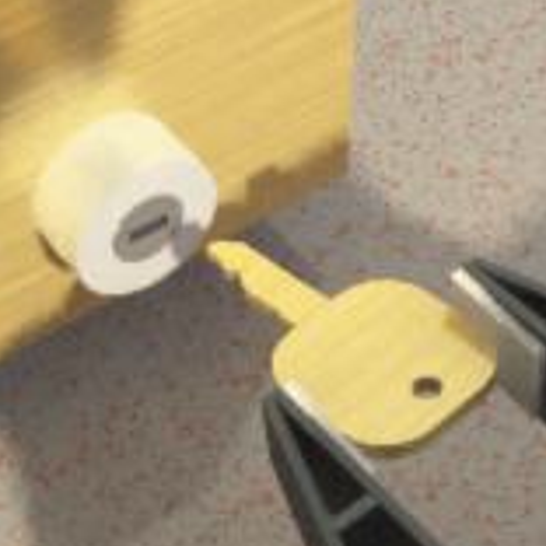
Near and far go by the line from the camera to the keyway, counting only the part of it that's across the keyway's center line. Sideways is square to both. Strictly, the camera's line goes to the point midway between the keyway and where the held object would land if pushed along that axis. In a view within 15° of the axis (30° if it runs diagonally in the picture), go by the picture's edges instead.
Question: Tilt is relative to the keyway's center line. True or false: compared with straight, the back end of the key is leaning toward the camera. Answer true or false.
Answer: true

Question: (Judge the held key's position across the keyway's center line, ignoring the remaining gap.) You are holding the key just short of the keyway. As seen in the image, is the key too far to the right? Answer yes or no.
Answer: Yes

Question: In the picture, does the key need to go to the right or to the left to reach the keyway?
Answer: It needs to go to the left.

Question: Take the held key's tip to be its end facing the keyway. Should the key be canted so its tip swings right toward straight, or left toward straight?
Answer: Right
